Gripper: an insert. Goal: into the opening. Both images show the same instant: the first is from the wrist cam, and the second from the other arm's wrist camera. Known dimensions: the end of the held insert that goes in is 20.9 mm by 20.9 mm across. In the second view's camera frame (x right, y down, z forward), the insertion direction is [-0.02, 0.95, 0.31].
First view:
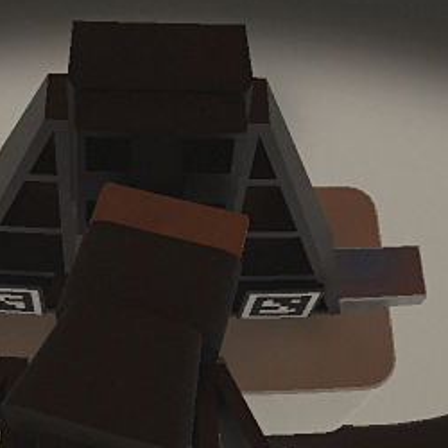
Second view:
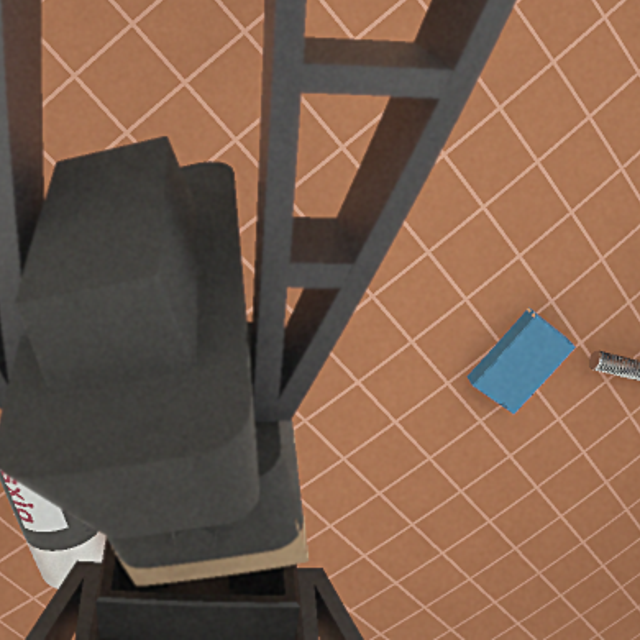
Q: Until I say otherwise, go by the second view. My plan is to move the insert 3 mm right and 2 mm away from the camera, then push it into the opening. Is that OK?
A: Not yet. That move goes the wrong way. Swing the insert's rear end 15 degrees right and 13 degrees away from the camera, pivoting on its tip. Shift the insert 3 mm left and 2 mm away from the camera. Then slide it straight in.

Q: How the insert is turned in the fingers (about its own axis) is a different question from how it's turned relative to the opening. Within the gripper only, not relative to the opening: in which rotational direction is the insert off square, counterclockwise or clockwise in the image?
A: Counterclockwise

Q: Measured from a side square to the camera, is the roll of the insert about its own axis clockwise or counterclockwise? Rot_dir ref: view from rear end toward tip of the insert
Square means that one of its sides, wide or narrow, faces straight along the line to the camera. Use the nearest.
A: clockwise
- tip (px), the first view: (174, 230)
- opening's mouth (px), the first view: (157, 187)
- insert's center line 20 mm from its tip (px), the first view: (136, 352)
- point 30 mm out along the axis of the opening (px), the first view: (158, 357)
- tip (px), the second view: (221, 510)
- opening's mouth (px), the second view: (199, 535)
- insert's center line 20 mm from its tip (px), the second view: (178, 408)
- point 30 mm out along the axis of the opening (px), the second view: (204, 346)
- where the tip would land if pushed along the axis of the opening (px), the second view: (219, 546)
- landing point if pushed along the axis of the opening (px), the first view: (173, 196)
